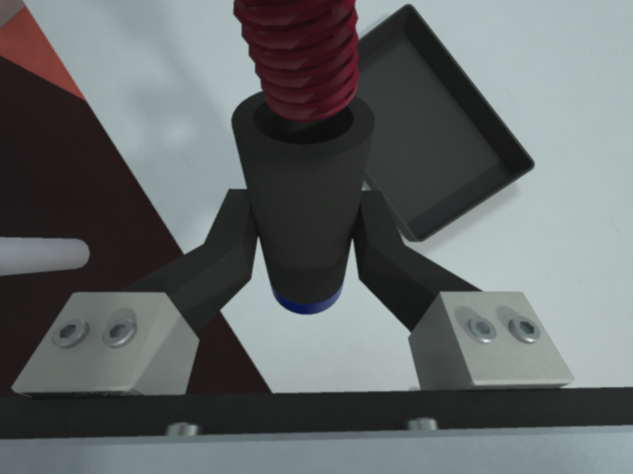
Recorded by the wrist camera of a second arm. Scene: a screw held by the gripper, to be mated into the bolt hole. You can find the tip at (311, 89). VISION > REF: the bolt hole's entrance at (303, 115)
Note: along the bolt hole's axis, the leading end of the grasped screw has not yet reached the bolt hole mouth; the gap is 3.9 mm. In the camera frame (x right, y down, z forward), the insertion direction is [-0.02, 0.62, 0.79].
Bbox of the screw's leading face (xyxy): [270, 61, 354, 121]
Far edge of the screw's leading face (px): (309, 62)
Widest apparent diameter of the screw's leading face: 86 px
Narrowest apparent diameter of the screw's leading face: 58 px
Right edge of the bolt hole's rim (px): (353, 115)
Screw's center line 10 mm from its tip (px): (302, 40)
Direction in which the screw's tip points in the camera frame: [0.15, 0.40, 0.90]
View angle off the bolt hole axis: 62°
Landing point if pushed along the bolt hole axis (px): (311, 107)
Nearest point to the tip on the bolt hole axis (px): (303, 97)
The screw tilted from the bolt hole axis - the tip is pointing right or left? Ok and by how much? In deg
10° right
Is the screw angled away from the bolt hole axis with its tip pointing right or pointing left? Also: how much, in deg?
10° right
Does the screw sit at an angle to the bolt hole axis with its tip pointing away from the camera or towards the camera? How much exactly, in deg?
14° away
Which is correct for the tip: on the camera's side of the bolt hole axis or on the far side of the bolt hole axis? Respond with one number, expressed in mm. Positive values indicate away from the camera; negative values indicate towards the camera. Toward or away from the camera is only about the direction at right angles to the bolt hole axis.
+3
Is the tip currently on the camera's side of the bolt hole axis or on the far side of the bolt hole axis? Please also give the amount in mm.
3 mm to the far side
